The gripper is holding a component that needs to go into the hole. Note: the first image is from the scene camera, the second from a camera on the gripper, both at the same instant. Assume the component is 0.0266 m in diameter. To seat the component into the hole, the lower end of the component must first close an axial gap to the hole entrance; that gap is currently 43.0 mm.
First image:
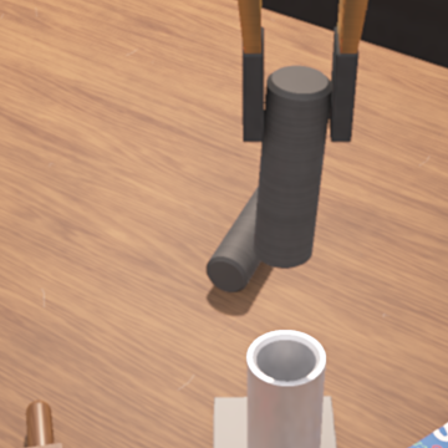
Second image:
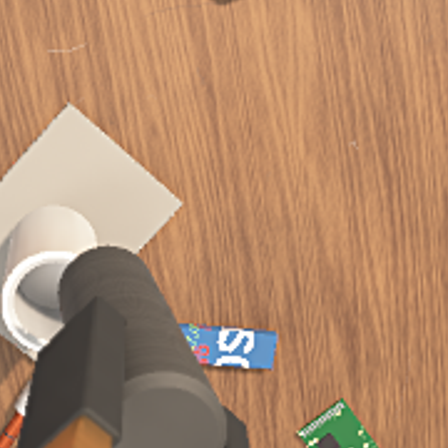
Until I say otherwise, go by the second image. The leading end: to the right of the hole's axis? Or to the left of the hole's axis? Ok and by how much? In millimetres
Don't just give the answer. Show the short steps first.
Leading end at (105, 290), hole at (55, 304)
Gap along the axis ≈ 43.0 mm
Pushed straight in, it lands at (96, 251)
Its miss has a component of 47.2 px right
Scale that way ≈ 3.09 px/mm
Offset = 47.2 / 3.09 = 15.3 mm
So: Right, 15.3 mm
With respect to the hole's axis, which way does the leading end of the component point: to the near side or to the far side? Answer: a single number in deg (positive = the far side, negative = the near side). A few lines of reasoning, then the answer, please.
Leading end at (105, 290)
50 mm back along its center line: (131, 361)
If it were straight, that would be at (120, 354)
The difference has a component of 8.3 px to the far side
At about 4.16 px/mm, that's 8.3 / 4.16 = 2.0 mm
Its rear end leans asin(2.0 / 50) = 2° that way, so its leading end points to the near side
So: -2
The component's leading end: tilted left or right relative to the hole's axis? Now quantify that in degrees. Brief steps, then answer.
Leading end at (105, 290)
50 mm back along its center line: (131, 361)
If it were straight, that would be at (120, 354)
The difference has a component of 10.3 px right
At about 4.47 px/mm, that's 10.3 / 4.47 = 2.3 mm
Its rear end leans asin(2.3 / 50) = 3° that way, so its leading end points left
So: Left, 3 deg
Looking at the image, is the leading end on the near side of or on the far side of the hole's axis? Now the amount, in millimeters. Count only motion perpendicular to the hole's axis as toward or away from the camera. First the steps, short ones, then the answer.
The second image: leading end at (105, 290), hole at (55, 304)
The first image: leading end at (282, 252), hole at (286, 357)
Let g be the gap along the axis, d the offset away from the second image's camera, and s the offset to the right in the second image
s ≈ 15.3 mm
In the second image it looks -3.3 mm out along the axis: 0.3 g + 0.95 d - 0.08 s = -3.3
In the first image it looks 46.1 mm out along the axis: 0.72 g - 0.43 d + 0.55 s = 46.1
Solving: g = 42.9 mm, d = -15.7 mm
So: Near side, 15.7 mm
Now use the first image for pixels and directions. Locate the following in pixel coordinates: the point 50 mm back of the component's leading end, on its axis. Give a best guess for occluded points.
(291, 159)
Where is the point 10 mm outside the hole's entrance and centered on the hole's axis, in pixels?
(286, 340)
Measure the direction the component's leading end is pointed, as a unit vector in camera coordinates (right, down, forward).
[-0.06, 0.79, 0.61]
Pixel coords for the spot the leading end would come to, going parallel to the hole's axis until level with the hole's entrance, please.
(280, 324)
